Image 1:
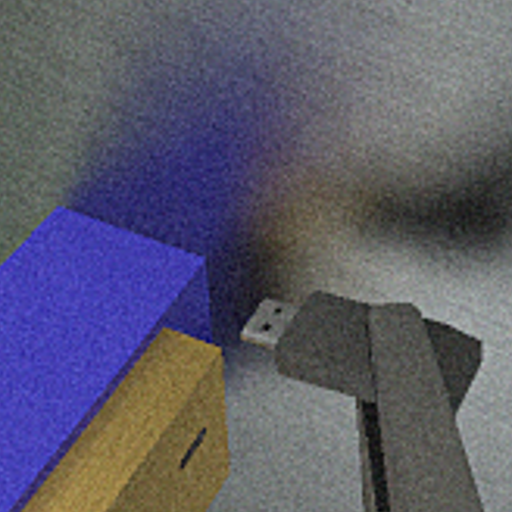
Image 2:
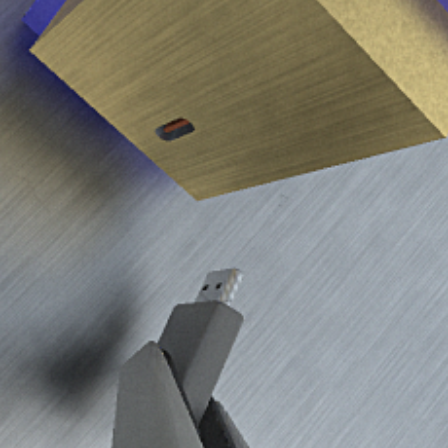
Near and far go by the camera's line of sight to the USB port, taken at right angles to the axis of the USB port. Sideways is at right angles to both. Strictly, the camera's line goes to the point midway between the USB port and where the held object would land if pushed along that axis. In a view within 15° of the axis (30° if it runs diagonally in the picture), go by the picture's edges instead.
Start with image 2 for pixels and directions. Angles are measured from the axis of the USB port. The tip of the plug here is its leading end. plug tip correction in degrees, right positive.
8

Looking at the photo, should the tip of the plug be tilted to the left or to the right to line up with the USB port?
To the right.

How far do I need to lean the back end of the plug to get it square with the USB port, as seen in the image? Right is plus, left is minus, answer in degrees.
-8°

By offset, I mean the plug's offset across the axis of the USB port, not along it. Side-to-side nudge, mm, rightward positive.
-18 mm

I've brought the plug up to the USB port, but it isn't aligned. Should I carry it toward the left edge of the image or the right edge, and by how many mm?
The left edge, 18 mm

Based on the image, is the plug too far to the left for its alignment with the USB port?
No

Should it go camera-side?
Yes.

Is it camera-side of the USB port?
No.

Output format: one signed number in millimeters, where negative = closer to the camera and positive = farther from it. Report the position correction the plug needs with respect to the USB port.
-19
